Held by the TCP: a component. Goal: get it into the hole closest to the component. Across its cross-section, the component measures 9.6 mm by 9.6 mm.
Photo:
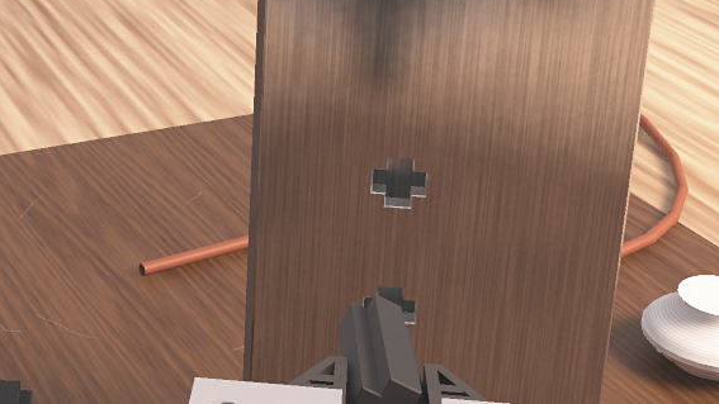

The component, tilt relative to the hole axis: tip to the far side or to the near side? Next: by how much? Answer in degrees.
Far side, 14.4°
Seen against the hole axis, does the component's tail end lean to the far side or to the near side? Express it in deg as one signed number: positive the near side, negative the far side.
14.4
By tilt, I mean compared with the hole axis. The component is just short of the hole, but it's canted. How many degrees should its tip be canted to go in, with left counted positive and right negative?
-3.5°
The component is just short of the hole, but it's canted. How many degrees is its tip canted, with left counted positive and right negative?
+3.5°
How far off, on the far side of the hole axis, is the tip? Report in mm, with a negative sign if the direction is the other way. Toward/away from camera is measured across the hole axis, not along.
-2
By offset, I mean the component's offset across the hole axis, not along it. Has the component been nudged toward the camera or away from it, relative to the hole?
Toward it
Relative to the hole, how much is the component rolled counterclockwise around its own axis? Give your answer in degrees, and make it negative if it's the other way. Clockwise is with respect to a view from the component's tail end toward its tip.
-23.1
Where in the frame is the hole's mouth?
(399, 182)
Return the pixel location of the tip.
(373, 327)
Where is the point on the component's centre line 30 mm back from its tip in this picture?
(384, 391)
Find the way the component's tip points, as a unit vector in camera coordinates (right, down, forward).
[0.05, -0.11, 0.99]
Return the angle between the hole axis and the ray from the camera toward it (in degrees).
25.2°
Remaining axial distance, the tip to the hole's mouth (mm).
56 mm
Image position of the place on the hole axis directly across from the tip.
(399, 340)
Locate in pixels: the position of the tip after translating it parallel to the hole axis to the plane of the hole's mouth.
(377, 172)
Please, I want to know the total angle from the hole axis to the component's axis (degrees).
14.8°
